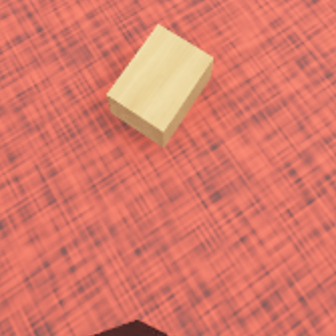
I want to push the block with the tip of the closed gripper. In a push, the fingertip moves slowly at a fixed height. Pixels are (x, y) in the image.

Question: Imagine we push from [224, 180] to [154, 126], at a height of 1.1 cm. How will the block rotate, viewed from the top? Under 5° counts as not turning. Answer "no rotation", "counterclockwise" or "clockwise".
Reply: clockwise
